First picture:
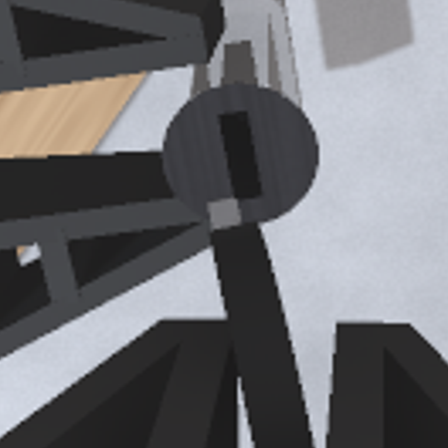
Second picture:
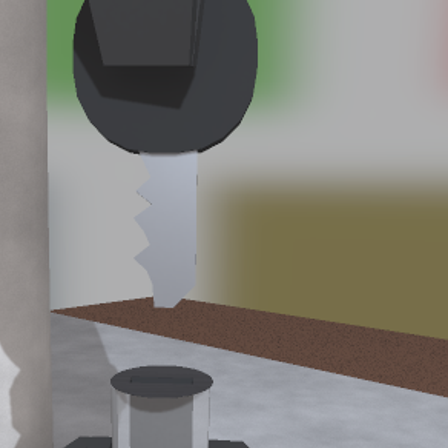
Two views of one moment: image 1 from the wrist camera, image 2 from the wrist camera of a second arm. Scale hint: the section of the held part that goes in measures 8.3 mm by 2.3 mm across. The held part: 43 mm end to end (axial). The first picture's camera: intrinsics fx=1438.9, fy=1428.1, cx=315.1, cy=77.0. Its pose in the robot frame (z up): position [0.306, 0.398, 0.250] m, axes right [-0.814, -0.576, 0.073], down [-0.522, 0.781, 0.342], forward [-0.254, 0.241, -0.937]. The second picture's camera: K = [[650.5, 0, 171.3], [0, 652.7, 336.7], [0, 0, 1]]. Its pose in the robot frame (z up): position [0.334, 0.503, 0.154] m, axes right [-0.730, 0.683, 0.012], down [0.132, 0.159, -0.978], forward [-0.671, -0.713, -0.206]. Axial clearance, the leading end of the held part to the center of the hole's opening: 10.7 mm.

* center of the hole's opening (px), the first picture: (240, 156)
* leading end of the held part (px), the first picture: (223, 213)
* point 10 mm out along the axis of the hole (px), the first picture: (238, 203)
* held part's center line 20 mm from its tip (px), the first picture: (251, 326)
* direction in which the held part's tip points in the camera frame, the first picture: [-0.16, -0.32, 0.94]
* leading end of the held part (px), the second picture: (164, 306)
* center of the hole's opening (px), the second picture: (161, 380)
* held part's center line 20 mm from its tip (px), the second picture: (164, 152)
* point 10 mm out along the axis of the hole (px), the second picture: (162, 310)
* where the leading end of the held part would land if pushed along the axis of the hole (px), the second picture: (163, 383)
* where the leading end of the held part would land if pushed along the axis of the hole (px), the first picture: (226, 162)
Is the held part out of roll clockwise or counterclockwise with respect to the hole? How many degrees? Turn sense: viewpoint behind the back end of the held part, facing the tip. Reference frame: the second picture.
1 degree counterclockwise
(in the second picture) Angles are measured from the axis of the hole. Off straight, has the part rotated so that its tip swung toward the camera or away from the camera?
Toward the camera
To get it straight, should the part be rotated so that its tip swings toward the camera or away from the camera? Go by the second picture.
Away from the camera
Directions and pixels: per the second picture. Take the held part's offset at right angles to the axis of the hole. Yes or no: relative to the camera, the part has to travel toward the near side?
No
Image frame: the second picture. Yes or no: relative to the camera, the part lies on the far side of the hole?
No
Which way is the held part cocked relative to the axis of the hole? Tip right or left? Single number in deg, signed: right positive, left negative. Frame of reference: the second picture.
0
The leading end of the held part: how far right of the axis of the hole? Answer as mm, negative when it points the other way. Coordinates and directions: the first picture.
-1.2
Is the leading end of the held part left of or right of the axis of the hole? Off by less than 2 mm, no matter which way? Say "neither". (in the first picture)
neither
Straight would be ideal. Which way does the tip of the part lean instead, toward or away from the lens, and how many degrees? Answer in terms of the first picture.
Away from the lens, 2°
